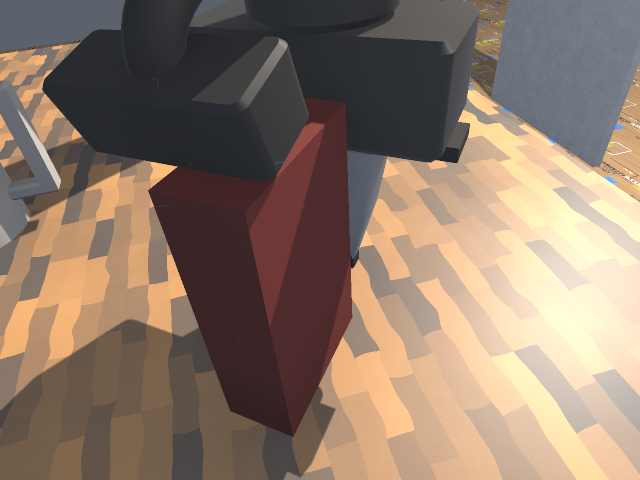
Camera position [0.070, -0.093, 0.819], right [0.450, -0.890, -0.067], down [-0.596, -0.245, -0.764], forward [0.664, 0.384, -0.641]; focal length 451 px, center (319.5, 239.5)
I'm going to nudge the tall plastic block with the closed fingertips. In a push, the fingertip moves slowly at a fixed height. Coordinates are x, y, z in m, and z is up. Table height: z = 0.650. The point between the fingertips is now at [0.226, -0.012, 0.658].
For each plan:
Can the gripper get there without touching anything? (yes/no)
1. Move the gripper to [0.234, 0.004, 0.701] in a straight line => yes
